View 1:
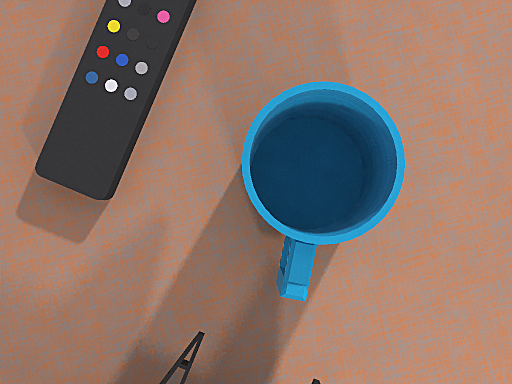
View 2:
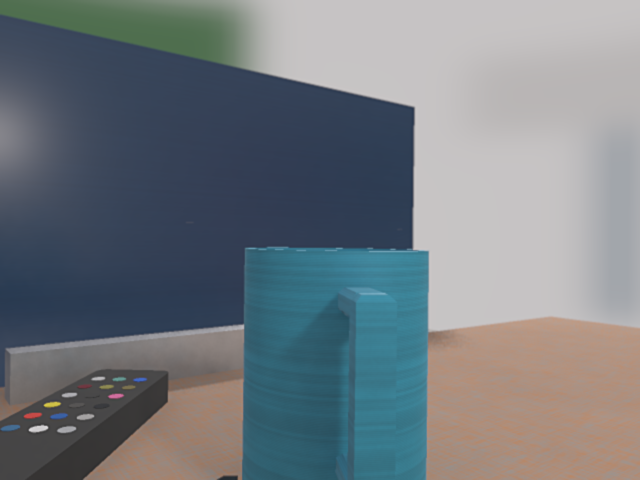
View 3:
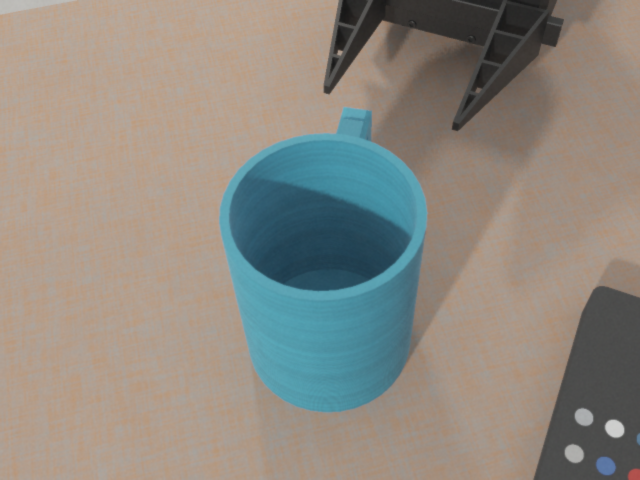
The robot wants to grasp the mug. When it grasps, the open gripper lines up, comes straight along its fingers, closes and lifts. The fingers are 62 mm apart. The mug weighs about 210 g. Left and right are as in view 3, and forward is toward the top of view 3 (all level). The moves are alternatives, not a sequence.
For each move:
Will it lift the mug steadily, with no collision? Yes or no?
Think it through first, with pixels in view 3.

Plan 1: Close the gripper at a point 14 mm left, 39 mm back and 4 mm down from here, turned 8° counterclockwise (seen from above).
Open fingertips: (295, 165) and (429, 191)
Their height above the table: 40 mm
Way in: clear.
The fingers overlap it by 4 mm from their tips.
Width at the pads: 11 mm
Once gripped, the pads press on it head-on.
Weight: about 210 g
Center of mass: (329, 275)
The pads can hold that.
Answer: Yes

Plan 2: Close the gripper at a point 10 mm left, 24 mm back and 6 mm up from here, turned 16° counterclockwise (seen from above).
Open fingertips: (301, 132) and (438, 142)
Their height above the table: 50 mm
Way in: clear.
Between the pads: nothing. They close 11 mm short of it.
Answer: No

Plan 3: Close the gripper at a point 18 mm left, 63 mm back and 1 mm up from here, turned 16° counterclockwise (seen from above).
Open fingertips: (282, 208) and (427, 219)
Their height above the table: 45 mm
Way in: clear.
The fingers overlap it by 29 mm from their tips.
Width at the pads: 12 mm
Once gripped, the pads press on it head-on.
Weight: about 210 g
Center of mass: (329, 275)
The pads can hold that.
Answer: Yes

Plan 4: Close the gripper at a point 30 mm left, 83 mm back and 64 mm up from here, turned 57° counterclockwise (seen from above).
Open fingertips: (244, 193) and (394, 115)
Their height above the table: 108 mm
Way in: clear.
Between the pads: nothing. They close 12 mm to the side of it.
Answer: No

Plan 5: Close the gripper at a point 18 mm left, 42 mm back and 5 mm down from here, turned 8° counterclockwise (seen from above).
Open fingertips: (286, 171) and (420, 198)
Their height above the table: 40 mm
Way in: clear.
The fingers overlap it by 8 mm from their tips.
Width at the pads: 11 mm
Once gripped, the pads press on it head-on.
Weight: about 210 g
Center of mass: (329, 275)
The pads can hold that.
Answer: Yes

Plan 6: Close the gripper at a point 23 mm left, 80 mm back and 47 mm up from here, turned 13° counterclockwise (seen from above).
Open fingertips: (261, 166) and (428, 187)
Their height above the table: 91 mm
Way in: a finger hits the mug at (263, 151).
Answer: No

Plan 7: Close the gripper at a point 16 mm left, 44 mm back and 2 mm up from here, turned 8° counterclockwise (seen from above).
Open fingertips: (290, 164) and (427, 191)
Their height above the table: 46 mm
Way in: clear.
The fingers overlap it by 9 mm from their tips.
Width at the pads: 11 mm
Once gripped, the pads press on it head-on.
Weight: about 210 g
Center of mass: (329, 275)
The pads can hold that.
Answer: Yes

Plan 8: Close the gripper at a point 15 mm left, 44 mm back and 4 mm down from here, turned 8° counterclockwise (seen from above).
Open fingertips: (294, 173) and (429, 199)
Their height above the table: 41 mm
Way in: clear.
The fingers overlap it by 9 mm from their tips.
Width at the pads: 11 mm
Once gripped, the pads press on it head-on.
Weight: about 210 g
Center of mass: (329, 275)
The pads can hold that.
Answer: Yes
